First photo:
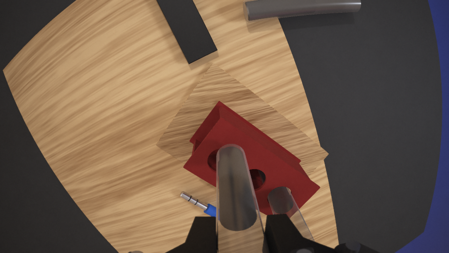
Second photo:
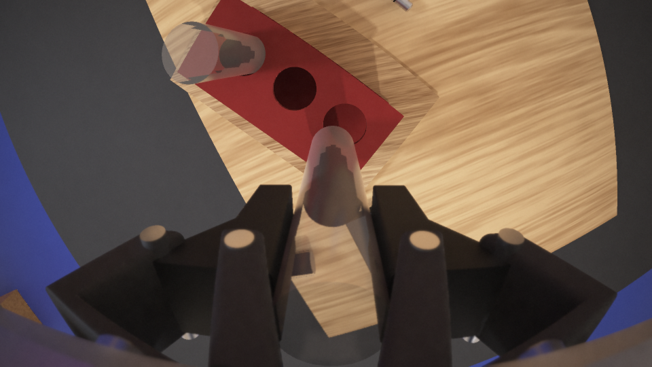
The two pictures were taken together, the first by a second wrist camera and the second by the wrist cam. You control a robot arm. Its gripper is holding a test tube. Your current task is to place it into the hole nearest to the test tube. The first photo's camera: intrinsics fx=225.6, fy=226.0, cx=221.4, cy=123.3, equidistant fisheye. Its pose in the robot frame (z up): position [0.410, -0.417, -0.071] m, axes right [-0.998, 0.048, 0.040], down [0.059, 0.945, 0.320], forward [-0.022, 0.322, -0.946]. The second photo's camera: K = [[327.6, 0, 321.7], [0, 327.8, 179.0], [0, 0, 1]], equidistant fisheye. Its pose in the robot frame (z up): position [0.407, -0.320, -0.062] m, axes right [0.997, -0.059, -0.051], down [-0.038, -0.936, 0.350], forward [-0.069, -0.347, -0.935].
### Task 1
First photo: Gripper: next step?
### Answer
Move the test tube 6 mm left and 7 mm to the far side. Then slide it straight in.
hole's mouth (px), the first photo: (221, 161)
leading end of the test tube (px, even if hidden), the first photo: (230, 156)
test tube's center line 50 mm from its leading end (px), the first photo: (237, 210)
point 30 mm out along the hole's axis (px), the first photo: (224, 188)
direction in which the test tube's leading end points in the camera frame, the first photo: [-0.02, -0.32, 0.95]
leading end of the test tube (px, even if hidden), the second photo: (332, 146)
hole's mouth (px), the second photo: (344, 125)
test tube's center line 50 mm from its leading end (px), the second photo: (332, 194)
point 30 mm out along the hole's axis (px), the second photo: (346, 142)
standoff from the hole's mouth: 7 mm
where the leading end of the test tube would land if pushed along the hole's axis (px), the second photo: (333, 141)
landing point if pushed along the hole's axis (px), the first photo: (229, 151)
